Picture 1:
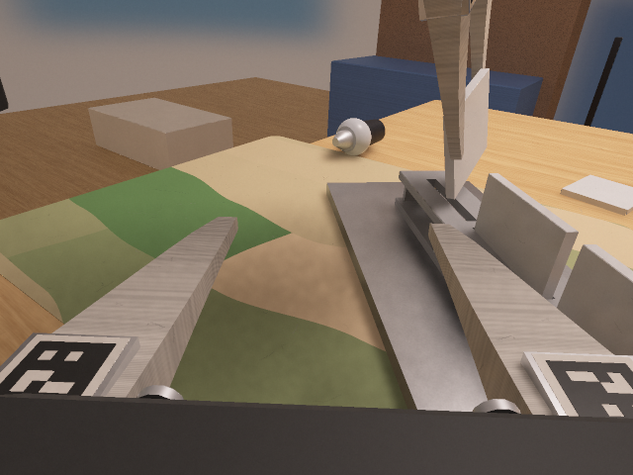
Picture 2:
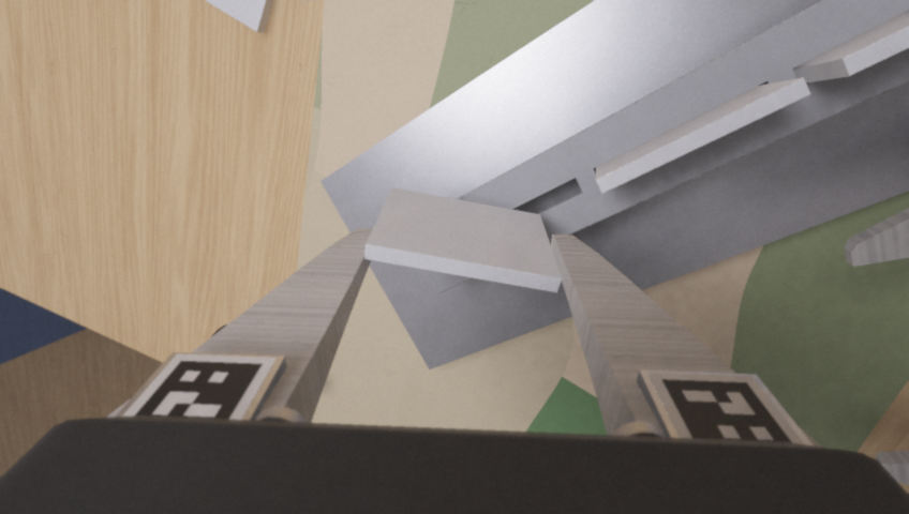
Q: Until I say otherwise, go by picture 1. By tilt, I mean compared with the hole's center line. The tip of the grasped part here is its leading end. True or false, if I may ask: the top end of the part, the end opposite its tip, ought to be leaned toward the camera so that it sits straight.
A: False
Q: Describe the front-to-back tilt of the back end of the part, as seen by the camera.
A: Leaning toward the camera
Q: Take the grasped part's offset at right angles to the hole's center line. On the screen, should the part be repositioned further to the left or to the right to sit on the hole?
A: It should be repositioned further to the left.
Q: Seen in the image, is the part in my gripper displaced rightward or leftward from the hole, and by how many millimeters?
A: Rightward, 5.6 mm
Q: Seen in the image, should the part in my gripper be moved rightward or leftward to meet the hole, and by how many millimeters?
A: Leftward, 5.6 mm
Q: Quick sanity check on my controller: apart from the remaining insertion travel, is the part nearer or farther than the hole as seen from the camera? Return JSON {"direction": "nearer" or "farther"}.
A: {"direction": "farther"}
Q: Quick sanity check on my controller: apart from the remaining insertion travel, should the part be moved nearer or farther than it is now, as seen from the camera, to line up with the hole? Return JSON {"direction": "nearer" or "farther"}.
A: {"direction": "nearer"}
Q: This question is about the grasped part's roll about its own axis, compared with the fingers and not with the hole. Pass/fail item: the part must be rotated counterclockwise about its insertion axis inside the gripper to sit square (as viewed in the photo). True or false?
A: True
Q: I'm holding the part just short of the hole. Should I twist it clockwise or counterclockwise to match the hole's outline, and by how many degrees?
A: Counterclockwise, 42 degrees.
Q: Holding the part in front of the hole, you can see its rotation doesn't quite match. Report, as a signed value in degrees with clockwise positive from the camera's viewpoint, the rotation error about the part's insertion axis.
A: +42 degrees
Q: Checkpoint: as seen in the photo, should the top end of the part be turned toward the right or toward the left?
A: right
